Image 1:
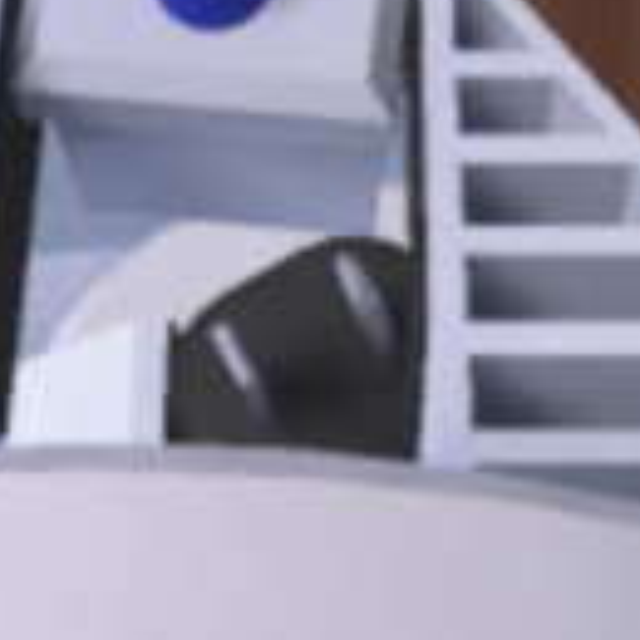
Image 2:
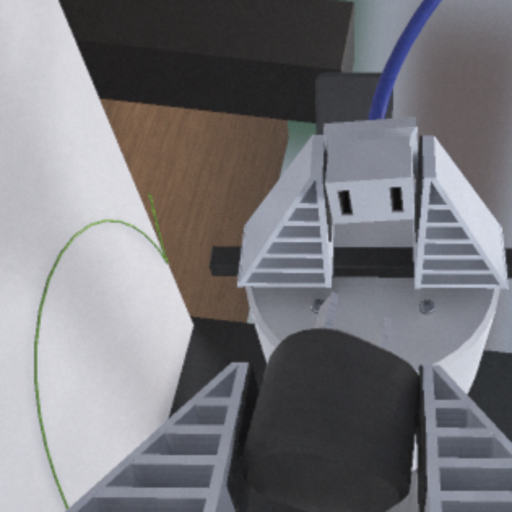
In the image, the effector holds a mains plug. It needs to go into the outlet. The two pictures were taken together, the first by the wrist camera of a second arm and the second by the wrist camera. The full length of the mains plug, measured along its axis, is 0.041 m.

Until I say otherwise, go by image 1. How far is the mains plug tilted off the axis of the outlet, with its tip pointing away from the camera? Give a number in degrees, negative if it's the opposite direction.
1

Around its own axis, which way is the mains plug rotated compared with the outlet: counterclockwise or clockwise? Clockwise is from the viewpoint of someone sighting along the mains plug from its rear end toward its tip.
clockwise

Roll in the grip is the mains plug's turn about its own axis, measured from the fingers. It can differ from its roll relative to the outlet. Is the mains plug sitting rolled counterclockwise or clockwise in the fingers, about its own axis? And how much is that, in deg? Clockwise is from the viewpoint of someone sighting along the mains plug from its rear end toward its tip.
clockwise, 30 degrees

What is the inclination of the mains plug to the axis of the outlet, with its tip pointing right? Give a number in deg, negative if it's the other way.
-6

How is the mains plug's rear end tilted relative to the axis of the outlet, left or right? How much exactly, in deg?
right, 6 degrees

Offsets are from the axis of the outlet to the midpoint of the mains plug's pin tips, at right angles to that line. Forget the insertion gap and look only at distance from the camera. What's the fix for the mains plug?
Move it away from the camera.

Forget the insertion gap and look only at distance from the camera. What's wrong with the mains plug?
Too close to the camera.
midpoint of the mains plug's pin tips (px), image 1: (296, 316)
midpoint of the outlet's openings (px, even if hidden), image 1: (241, 142)
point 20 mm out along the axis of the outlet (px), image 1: (258, 245)
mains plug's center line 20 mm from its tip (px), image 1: (326, 387)
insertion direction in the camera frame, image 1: [-0.02, -0.48, -0.88]
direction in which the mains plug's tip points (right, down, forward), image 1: [-0.12, -0.48, -0.87]
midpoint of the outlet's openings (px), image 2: (370, 201)
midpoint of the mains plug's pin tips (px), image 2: (355, 312)
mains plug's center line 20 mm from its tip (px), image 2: (341, 389)
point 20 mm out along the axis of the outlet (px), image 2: (368, 258)
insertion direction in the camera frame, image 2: [0.01, -0.80, 0.60]
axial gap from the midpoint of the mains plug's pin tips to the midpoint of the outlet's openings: 36.0 mm
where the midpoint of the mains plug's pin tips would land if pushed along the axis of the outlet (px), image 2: (361, 202)
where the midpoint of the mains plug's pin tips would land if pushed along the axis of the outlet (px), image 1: (274, 145)
